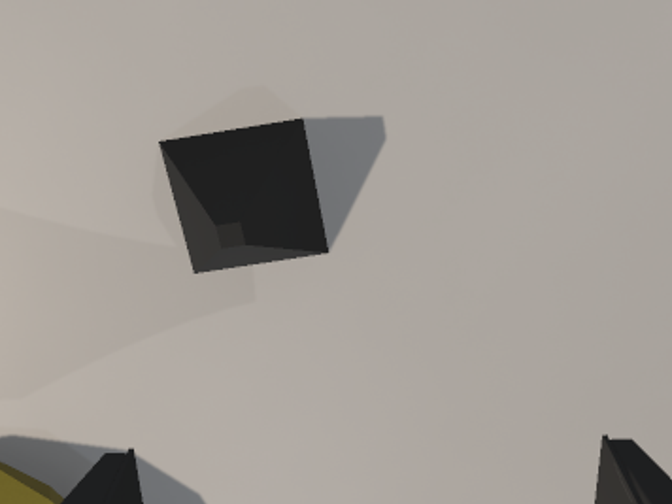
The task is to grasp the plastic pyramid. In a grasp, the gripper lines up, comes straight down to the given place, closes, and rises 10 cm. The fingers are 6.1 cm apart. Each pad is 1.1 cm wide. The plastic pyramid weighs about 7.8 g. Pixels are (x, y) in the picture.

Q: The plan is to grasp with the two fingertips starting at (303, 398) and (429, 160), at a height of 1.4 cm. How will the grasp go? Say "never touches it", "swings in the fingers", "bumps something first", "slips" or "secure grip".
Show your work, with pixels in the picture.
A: Way in: clear.
Between the pads: nothing. They close 1.4 cm to the side of it.
Answer: never touches it
